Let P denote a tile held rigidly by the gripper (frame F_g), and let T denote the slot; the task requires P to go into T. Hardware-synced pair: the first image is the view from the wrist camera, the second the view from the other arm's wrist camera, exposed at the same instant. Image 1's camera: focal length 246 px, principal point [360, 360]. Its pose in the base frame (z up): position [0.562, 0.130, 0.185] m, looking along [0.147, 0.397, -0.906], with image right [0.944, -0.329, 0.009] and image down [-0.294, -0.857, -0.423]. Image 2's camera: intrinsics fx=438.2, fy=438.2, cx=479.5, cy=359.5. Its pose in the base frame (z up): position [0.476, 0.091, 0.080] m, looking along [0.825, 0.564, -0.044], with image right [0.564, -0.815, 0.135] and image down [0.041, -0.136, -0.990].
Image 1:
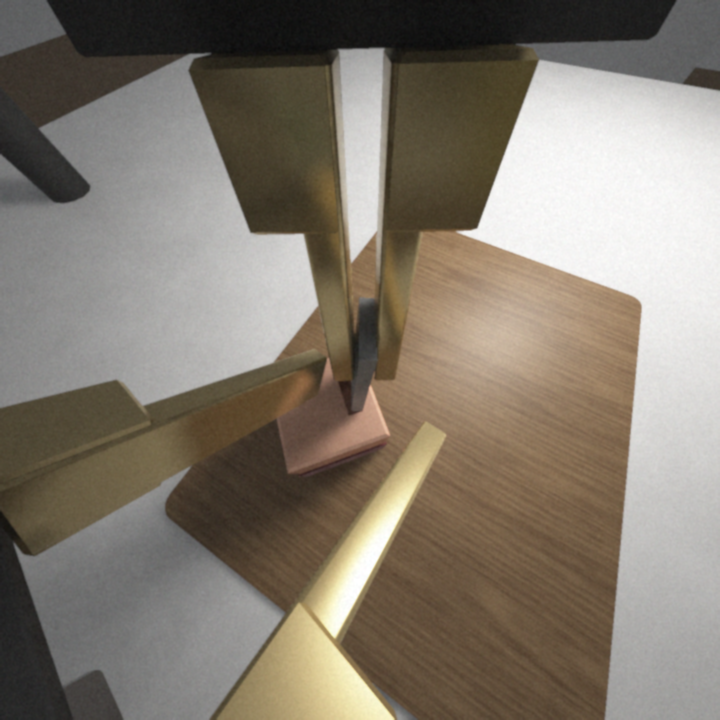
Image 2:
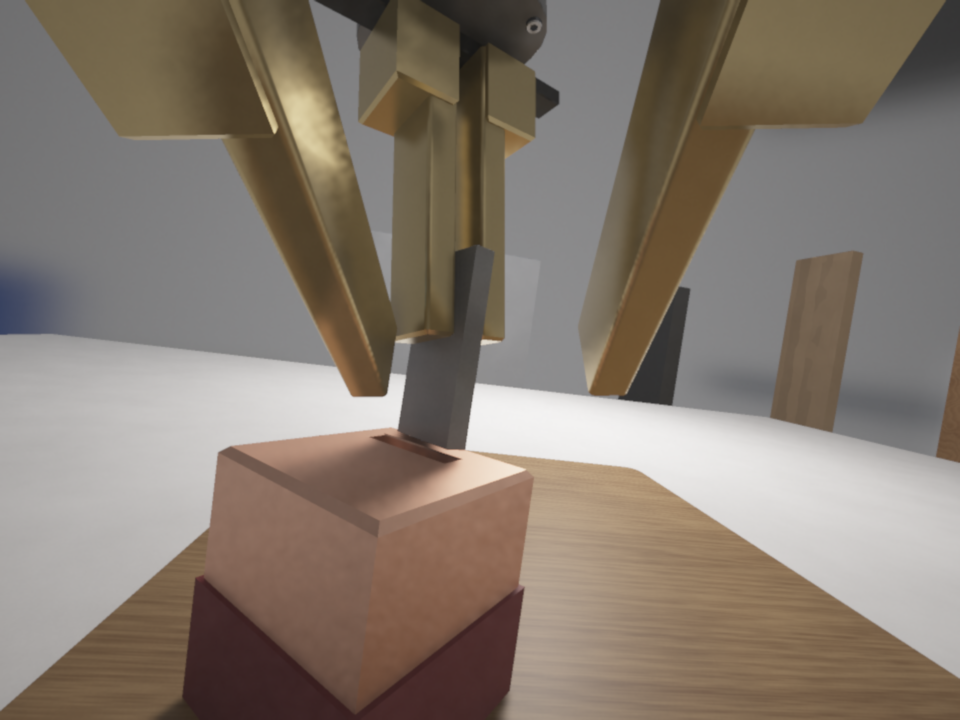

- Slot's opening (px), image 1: [346, 388]
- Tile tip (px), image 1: [357, 386]
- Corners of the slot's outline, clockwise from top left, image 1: [333, 367], [344, 364], [361, 411], [349, 415]
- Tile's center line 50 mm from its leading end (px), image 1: [365, 336]
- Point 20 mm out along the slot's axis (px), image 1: [345, 376]
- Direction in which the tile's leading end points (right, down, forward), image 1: [-0.08, 0.49, 0.87]
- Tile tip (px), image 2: [428, 440]
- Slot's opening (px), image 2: [411, 446]
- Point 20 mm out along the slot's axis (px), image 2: [420, 378]
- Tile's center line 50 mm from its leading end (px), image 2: [453, 277]
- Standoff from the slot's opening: 1.5 mm
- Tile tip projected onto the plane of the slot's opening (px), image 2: [427, 445]
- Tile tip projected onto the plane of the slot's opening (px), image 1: [357, 386]

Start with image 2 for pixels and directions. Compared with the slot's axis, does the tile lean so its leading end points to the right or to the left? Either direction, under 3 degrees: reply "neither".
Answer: neither

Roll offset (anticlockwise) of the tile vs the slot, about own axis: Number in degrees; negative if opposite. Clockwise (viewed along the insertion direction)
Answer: -19

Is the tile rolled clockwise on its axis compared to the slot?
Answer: Yes

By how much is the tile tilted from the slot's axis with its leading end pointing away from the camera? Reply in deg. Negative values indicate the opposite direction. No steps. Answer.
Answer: -6

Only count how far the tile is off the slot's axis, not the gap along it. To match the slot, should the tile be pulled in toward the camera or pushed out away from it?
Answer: Pulled in

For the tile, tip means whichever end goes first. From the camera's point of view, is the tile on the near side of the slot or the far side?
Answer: The far side.

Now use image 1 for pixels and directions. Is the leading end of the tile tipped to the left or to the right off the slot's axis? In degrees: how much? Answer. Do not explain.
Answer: Left, 4 degrees

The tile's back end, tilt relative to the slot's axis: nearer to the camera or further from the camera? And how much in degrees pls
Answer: Further, 4 degrees

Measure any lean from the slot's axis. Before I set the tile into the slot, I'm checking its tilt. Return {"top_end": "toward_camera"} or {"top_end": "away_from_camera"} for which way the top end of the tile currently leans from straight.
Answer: {"top_end": "away_from_camera"}
